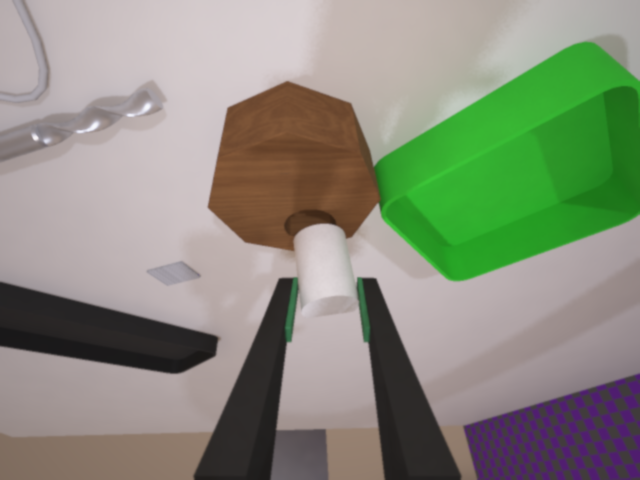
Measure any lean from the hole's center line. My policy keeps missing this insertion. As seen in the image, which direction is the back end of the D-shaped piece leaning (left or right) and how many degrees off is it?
Right, 5 degrees

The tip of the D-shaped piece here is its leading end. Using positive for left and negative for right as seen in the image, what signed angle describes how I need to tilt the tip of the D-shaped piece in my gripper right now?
-5°

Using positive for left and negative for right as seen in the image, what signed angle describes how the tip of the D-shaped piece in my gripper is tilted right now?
5°

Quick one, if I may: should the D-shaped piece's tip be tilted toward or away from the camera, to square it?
Away

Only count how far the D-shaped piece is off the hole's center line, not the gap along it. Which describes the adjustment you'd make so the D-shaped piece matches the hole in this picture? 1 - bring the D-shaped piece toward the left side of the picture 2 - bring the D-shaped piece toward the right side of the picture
1
